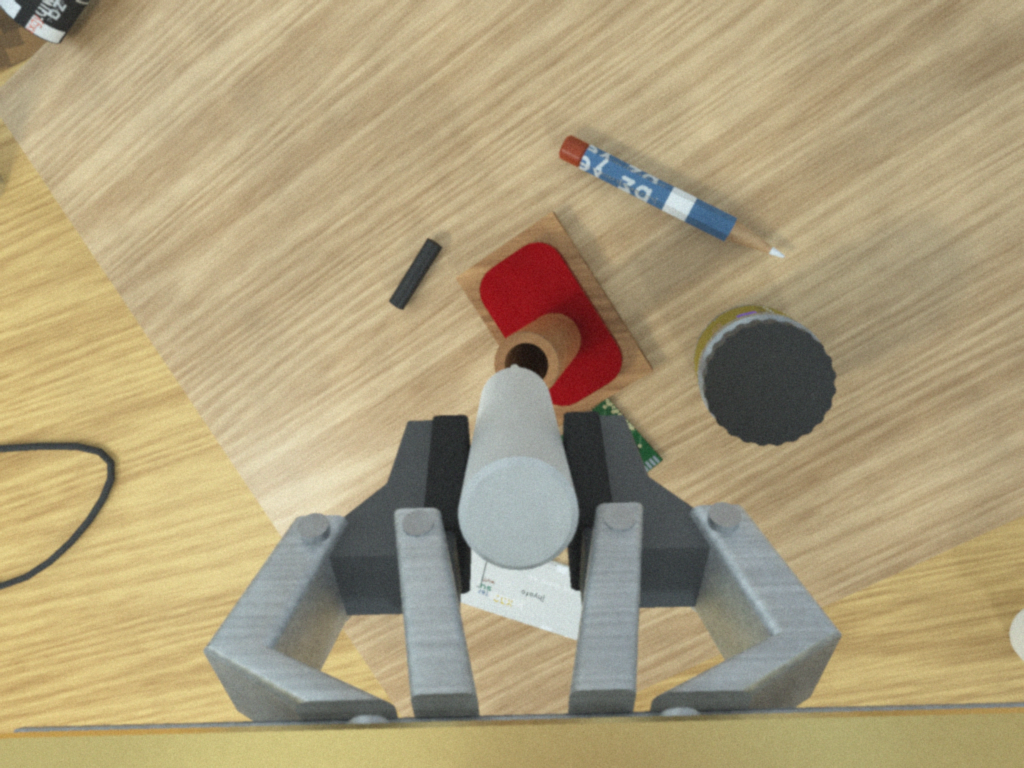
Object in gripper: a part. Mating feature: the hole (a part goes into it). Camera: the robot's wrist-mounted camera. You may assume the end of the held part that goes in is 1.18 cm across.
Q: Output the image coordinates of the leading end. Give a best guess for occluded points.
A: [514, 368]
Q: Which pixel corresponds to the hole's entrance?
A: [526, 364]
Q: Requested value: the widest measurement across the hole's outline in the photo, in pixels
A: 44
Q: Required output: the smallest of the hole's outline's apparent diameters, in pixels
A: 43
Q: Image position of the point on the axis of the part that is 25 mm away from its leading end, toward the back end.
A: [515, 384]
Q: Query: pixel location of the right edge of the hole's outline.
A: [548, 365]
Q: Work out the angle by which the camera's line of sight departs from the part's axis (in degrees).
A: 9.5
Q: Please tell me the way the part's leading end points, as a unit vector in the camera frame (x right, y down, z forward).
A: [0.00, -0.19, 0.98]
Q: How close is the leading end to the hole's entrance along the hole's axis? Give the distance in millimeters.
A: Can't tell exactly from nearly end-on: probably 9 to 33 mm. A side view would help.
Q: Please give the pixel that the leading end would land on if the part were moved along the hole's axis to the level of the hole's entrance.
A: [527, 357]
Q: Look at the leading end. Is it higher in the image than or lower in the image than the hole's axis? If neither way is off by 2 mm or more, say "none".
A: Higher
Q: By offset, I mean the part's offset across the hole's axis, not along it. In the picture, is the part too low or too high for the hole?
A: It's too high in the picture.
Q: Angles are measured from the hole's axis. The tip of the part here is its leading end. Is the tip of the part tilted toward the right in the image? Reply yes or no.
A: no
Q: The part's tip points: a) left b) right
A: a
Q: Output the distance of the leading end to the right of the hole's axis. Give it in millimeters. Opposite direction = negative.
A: 0.4
